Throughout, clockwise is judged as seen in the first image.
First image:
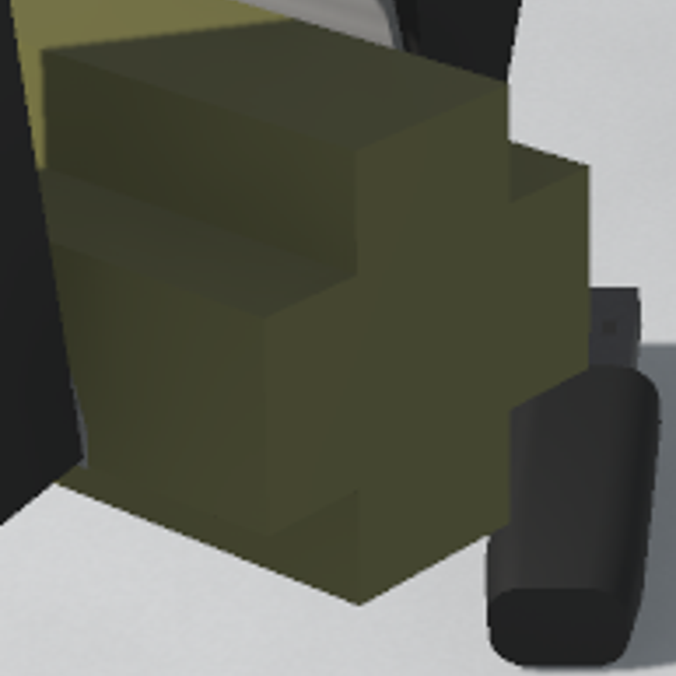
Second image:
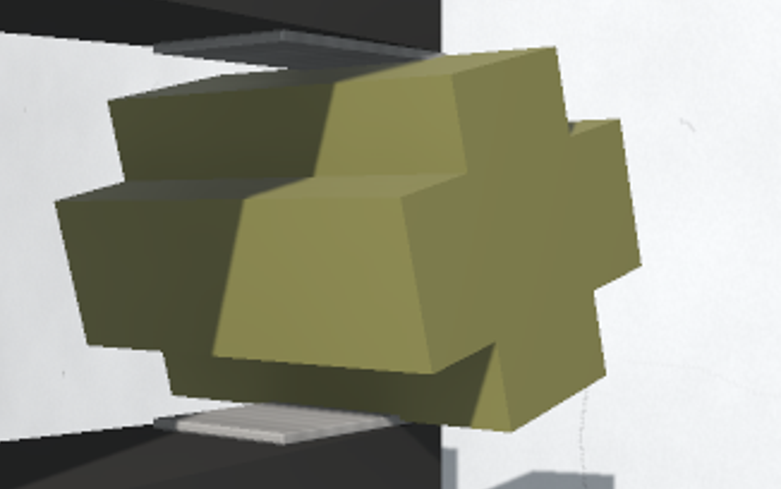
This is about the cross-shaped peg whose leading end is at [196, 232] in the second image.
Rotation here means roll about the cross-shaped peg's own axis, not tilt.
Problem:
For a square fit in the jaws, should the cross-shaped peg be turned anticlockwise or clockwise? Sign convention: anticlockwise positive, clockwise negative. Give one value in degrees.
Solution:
14.6
